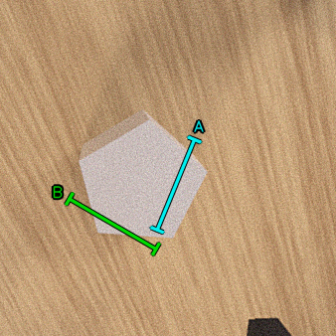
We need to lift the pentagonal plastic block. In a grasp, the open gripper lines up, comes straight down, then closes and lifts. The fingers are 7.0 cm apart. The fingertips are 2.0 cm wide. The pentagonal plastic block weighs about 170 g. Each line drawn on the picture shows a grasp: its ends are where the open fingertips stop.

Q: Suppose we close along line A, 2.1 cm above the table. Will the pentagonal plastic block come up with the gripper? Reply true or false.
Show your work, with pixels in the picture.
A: Open fingertips: (157, 229) and (194, 139)
Way in: clear.
The fingers overlap it by 2.4 cm from their tips.
Width at the pads: 6.0 cm
Once gripped, the pads press on it about 20° from head-on.
Weight: about 170 g
Center of mass: (138, 175), 2.9 cm horizontally from the middle of where it's gripped
The pads can hold that.
Answer: true
